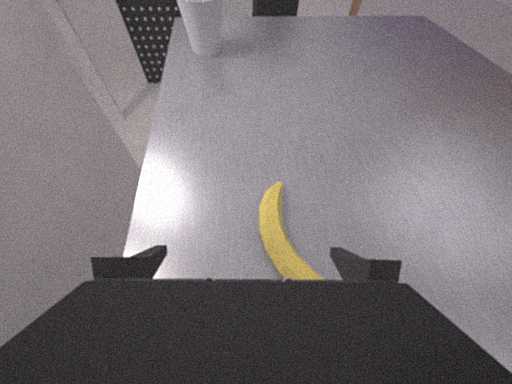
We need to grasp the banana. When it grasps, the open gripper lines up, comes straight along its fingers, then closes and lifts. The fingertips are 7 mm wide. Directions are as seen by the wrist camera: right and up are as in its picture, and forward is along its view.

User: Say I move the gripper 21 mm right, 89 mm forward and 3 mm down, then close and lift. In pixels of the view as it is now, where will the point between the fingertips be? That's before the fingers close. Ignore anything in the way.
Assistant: [270, 230]

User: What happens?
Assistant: It's held firmly, and lifts cleanly.

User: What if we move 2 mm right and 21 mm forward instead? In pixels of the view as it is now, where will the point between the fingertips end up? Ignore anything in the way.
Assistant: [253, 242]

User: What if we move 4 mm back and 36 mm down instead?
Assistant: [249, 305]

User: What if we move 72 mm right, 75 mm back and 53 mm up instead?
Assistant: [465, 148]

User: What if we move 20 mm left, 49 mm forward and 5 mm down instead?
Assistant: [229, 241]

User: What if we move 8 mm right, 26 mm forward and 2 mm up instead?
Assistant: [261, 238]

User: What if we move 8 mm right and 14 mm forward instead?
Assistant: [260, 244]

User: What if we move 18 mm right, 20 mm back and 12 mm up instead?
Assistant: [279, 238]

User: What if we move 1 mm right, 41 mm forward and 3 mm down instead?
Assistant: [252, 240]
